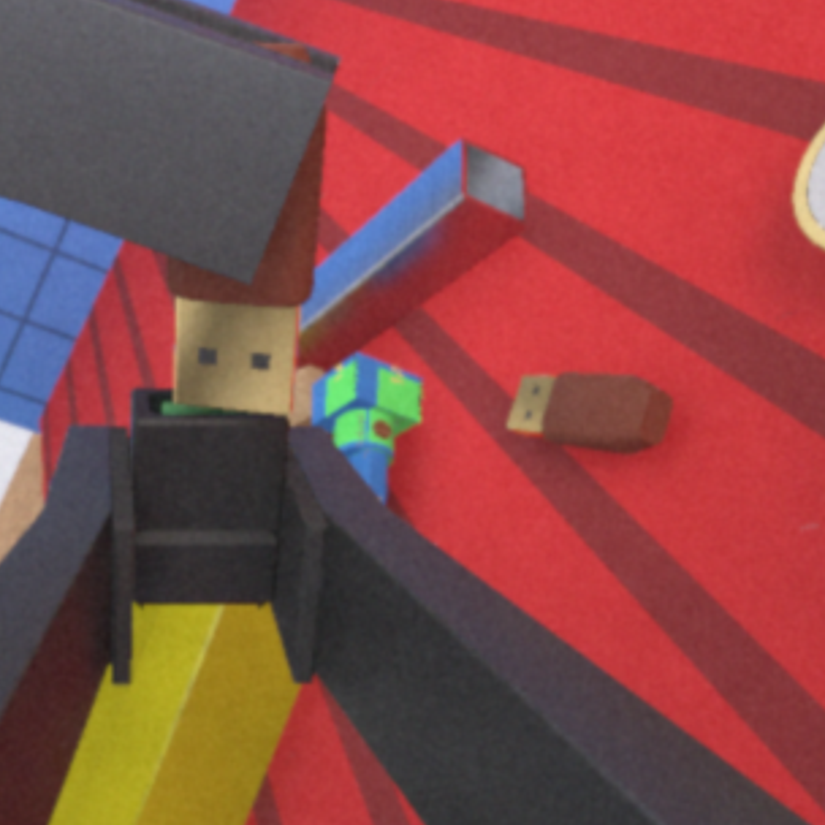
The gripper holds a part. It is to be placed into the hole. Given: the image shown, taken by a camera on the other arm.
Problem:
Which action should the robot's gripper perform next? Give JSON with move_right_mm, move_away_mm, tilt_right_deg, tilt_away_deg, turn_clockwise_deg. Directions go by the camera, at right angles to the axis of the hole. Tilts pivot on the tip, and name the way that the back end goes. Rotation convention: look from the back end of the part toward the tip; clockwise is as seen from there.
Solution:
{"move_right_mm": -2.8, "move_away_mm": 2.7, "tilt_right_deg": 1, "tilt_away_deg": 0, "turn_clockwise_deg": -15}
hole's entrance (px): (208, 403)
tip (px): (234, 401)
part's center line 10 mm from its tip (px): (239, 310)
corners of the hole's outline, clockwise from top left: (147, 392), (263, 393), (271, 413), (149, 413)
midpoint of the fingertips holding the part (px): (299, 163)
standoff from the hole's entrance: 1.6 mm
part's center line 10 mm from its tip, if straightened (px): (240, 310)
